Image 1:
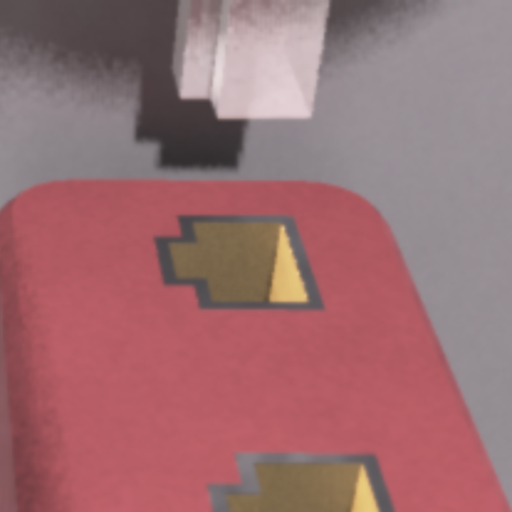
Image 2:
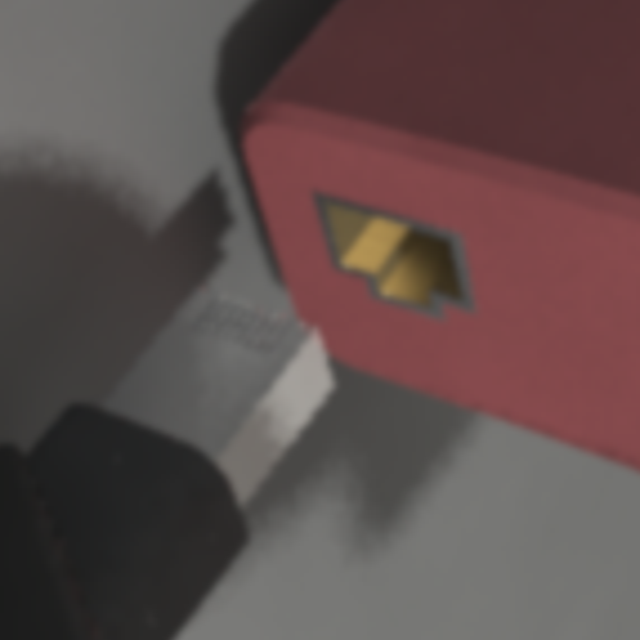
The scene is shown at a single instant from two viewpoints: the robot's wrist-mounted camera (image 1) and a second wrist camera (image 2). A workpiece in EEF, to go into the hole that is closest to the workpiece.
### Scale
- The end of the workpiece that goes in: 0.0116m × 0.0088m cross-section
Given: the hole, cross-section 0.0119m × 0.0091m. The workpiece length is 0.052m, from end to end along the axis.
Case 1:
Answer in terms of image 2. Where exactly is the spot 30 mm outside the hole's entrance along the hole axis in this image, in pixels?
[187, 524]
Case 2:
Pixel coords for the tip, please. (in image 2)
[267, 334]
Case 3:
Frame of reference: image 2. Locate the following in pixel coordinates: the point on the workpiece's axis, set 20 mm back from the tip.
[122, 518]
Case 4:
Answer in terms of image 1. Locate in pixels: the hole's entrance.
[248, 261]
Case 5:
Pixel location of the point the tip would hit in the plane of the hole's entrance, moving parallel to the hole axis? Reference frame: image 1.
[231, 226]
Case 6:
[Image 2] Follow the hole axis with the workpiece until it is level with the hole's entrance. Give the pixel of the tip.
[340, 239]
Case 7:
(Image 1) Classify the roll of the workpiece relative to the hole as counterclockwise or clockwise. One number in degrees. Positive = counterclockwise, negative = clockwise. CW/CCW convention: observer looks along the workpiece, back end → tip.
0
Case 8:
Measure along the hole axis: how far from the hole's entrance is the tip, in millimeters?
11.4 mm
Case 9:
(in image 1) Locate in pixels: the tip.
[251, 85]
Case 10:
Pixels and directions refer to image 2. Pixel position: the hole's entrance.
[394, 251]
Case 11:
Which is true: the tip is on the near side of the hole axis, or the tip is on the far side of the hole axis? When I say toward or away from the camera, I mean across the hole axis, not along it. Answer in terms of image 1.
Far side
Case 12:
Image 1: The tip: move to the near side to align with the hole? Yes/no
Yes
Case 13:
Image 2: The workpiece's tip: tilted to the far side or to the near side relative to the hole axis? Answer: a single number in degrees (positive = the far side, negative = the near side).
0
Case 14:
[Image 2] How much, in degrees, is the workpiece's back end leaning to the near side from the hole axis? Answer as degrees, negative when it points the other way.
0
